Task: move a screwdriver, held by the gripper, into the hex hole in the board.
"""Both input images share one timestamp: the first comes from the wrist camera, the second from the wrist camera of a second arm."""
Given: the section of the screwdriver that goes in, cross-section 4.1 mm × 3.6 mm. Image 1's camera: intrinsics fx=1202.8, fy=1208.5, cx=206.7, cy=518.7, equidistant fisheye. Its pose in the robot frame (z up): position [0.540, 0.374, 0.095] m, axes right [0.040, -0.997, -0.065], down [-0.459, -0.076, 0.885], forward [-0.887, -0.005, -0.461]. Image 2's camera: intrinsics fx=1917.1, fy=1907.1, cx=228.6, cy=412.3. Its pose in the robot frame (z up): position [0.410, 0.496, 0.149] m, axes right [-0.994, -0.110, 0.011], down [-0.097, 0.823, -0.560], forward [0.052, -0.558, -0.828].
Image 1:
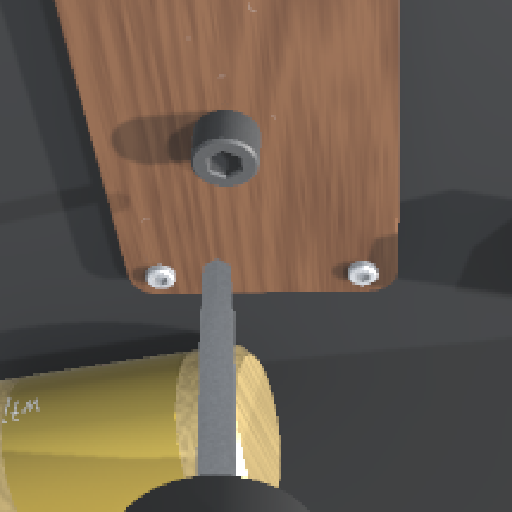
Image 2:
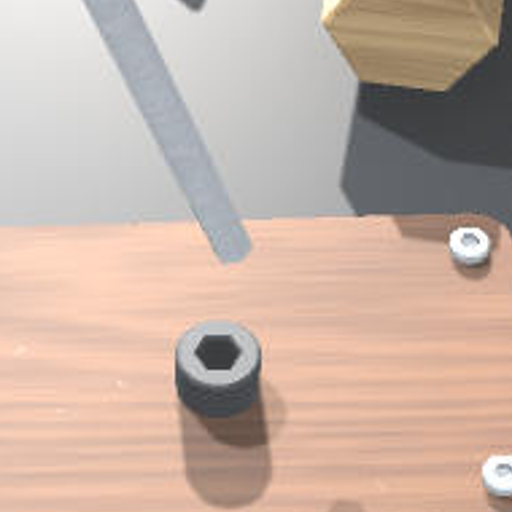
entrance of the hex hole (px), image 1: [224, 164]
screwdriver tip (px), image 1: [217, 271]
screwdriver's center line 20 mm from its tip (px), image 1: [217, 361]
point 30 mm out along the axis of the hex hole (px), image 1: [210, 343]
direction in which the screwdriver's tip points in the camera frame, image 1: [0.01, -0.67, 0.74]
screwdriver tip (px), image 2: [234, 251]
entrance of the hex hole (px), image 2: [218, 352]
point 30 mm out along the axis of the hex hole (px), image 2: [220, 169]
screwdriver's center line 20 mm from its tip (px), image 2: [165, 112]
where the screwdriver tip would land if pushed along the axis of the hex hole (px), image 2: [232, 352]
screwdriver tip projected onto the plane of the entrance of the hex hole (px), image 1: [224, 172]
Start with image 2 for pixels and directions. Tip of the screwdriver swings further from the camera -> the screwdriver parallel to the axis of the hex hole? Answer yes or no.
yes
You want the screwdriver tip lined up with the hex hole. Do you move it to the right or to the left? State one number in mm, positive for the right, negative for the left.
-1.6
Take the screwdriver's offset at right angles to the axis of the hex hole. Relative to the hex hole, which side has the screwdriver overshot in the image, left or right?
Right
